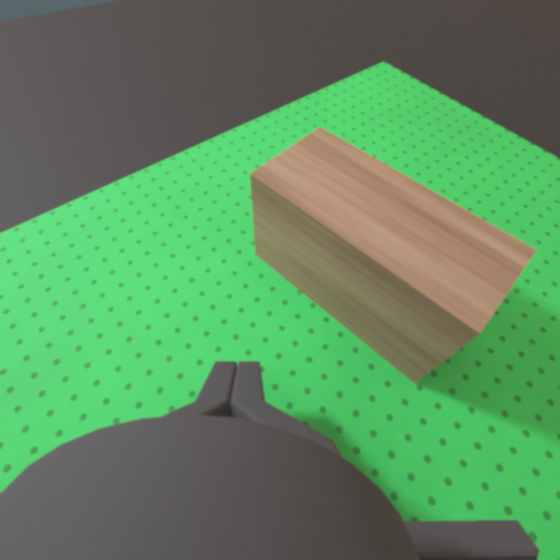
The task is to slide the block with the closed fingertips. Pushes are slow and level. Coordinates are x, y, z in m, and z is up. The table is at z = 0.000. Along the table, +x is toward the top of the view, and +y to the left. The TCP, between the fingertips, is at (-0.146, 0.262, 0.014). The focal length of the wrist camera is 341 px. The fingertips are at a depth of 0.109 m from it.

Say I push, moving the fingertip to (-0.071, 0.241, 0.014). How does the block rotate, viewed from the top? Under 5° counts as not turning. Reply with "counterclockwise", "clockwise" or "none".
clockwise

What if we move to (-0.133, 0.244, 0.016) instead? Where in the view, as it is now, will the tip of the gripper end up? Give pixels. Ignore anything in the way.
(292, 345)

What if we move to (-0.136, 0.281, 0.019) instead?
(179, 350)

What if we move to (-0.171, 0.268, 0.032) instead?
(200, 472)
